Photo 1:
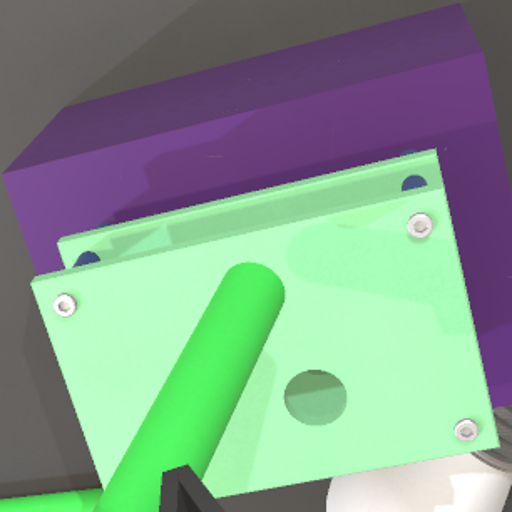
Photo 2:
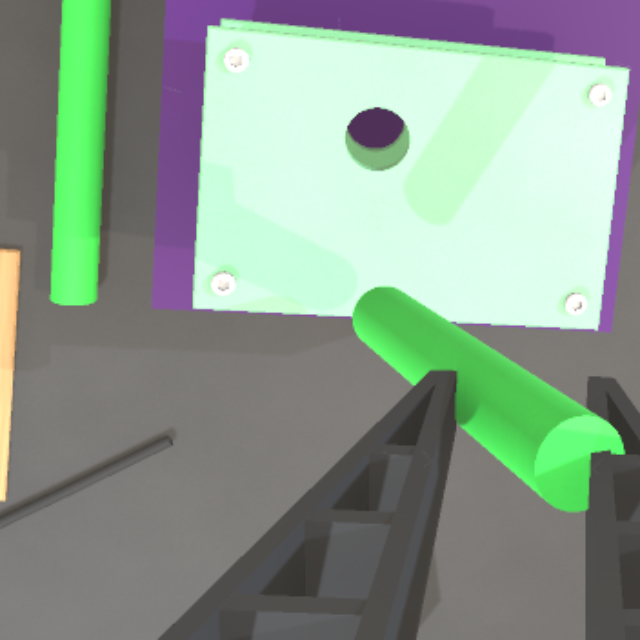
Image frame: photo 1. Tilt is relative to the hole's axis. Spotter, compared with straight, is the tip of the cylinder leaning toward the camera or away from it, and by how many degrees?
Toward the camera, 11°
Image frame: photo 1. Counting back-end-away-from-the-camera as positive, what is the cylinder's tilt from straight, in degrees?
11 degrees
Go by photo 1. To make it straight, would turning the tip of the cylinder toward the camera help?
No
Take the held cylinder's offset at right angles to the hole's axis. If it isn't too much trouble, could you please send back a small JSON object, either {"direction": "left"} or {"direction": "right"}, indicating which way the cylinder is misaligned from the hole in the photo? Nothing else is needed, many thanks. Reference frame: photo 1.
{"direction": "left"}
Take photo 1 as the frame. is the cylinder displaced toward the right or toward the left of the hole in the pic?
toward the left
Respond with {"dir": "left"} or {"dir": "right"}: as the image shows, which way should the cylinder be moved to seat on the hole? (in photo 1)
{"dir": "right"}
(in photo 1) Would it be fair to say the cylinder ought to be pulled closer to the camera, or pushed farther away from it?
pushed
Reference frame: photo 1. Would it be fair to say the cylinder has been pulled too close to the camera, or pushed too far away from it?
pulled
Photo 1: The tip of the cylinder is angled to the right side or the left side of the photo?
It is angled to the right side.
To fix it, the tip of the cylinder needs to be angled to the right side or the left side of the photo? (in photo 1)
It needs to be angled to the left side.
